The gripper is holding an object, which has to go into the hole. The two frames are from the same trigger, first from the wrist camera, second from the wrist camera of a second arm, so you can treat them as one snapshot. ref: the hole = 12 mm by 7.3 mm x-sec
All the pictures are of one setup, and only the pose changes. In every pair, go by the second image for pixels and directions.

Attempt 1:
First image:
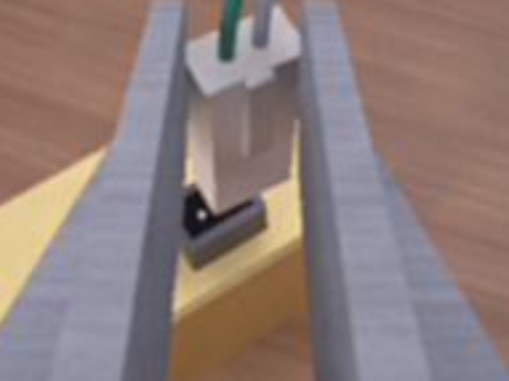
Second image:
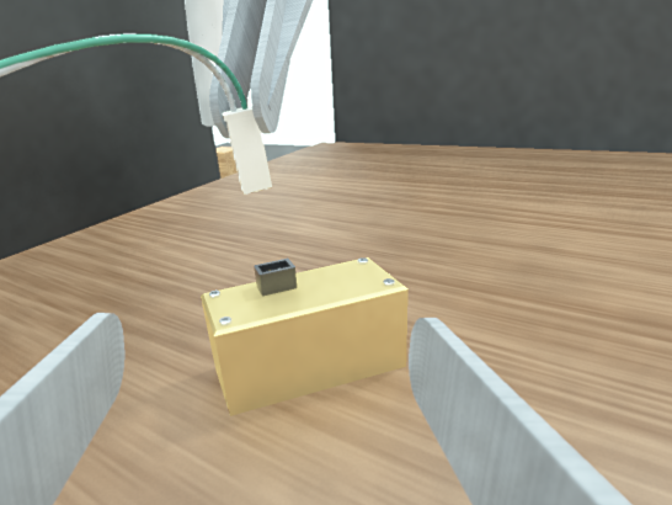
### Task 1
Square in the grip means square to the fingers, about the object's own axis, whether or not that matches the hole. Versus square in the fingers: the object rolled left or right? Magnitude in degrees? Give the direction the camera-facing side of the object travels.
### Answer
28° right

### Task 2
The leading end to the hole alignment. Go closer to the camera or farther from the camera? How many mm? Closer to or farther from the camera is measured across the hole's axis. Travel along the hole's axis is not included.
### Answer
10.4 mm closer

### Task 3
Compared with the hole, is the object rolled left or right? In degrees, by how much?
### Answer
4° left

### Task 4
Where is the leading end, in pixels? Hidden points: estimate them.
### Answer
(256, 188)

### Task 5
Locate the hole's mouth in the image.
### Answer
(274, 266)

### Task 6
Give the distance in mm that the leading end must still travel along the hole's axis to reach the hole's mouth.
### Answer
29.5 mm

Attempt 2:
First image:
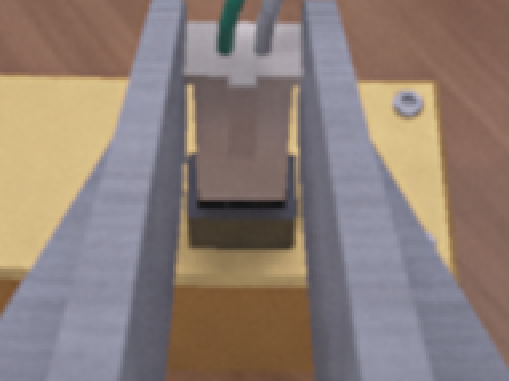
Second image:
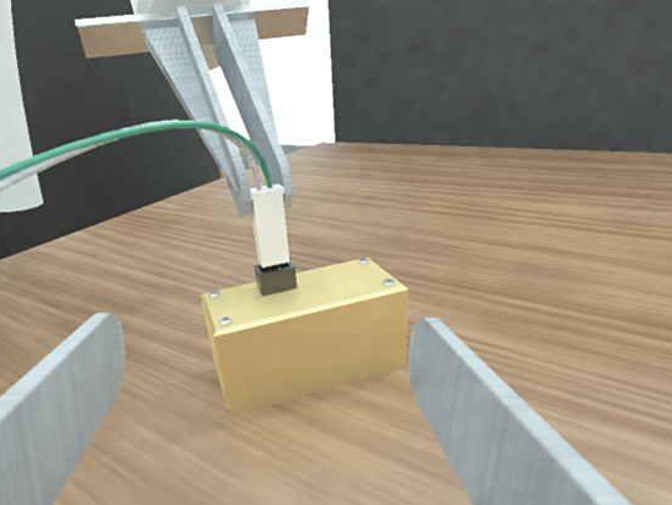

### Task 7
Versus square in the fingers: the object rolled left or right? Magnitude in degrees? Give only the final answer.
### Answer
0°

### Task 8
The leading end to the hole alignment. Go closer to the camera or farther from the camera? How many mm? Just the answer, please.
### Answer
0.0 mm

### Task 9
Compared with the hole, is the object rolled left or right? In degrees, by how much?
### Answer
0°

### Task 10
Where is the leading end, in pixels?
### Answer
(273, 261)

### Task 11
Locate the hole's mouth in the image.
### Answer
(274, 266)

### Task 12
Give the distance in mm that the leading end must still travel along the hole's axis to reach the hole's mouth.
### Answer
1.9 mm

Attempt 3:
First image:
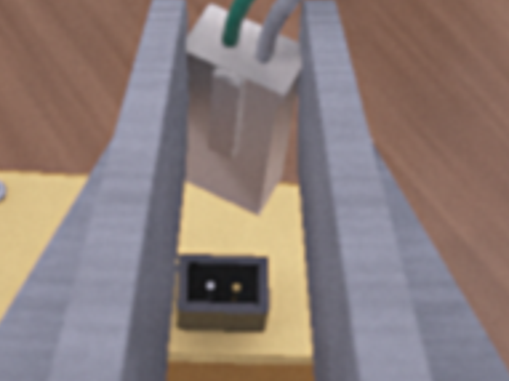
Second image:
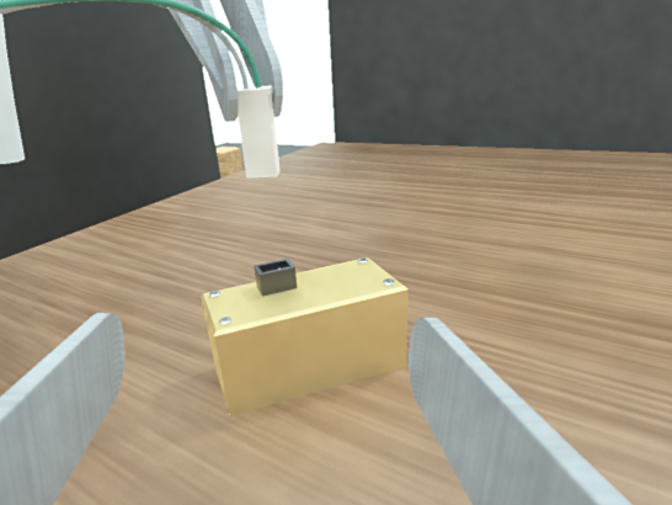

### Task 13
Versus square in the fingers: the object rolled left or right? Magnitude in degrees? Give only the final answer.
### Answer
26° left

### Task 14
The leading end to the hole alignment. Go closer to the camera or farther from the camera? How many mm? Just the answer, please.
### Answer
0.2 mm closer

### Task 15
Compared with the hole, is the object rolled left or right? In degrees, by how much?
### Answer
26° left

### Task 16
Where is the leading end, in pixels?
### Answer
(263, 175)

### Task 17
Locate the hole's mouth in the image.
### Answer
(274, 266)

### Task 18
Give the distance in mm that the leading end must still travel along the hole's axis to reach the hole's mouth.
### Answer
36.7 mm

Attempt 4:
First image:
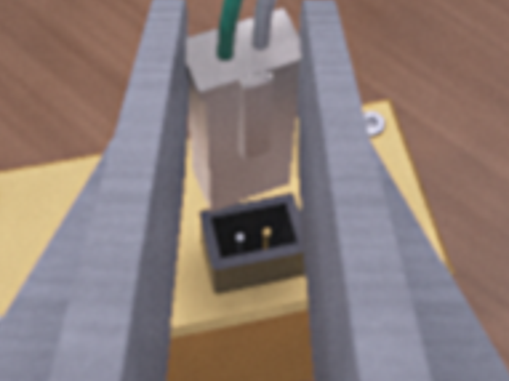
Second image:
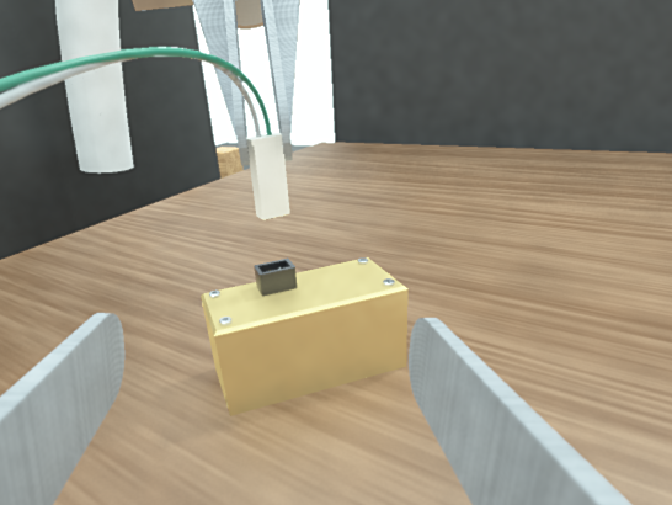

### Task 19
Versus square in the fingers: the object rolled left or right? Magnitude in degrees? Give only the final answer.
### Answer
22° right

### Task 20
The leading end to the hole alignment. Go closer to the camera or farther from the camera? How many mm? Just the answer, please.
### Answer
2.3 mm closer

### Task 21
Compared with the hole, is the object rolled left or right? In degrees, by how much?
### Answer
9° right

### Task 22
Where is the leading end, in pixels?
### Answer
(273, 215)

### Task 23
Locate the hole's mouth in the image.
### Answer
(274, 266)

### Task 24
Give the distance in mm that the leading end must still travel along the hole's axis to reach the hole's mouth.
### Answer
20.4 mm
